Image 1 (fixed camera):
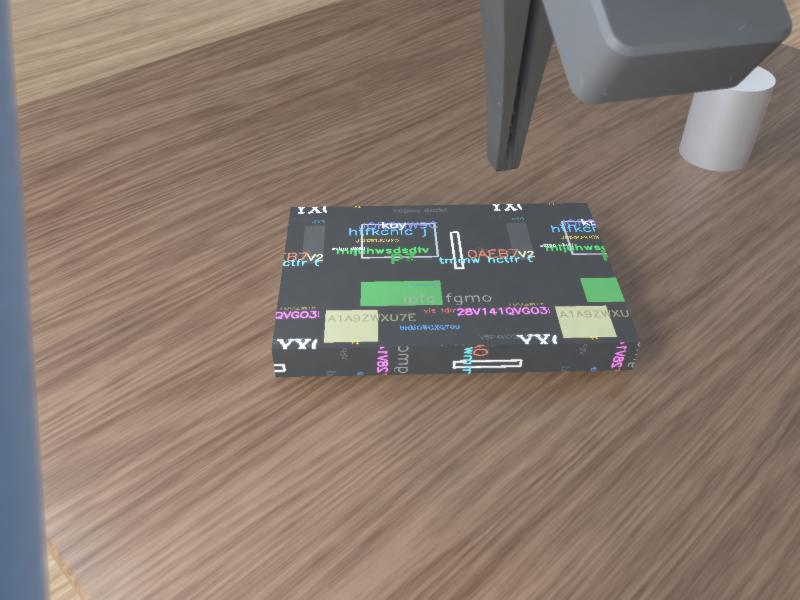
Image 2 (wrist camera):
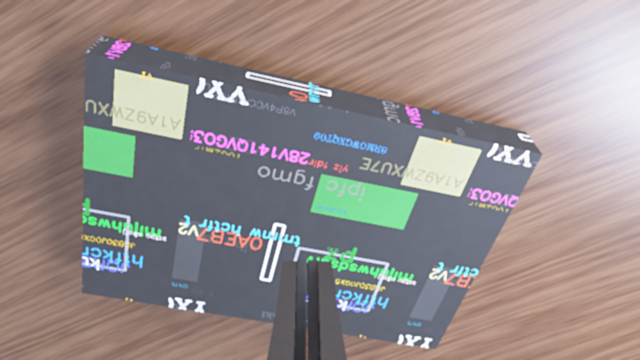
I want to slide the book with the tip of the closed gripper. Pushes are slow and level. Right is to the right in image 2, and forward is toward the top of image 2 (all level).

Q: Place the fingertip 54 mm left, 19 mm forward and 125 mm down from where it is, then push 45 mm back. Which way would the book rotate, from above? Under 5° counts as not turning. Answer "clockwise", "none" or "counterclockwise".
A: counterclockwise
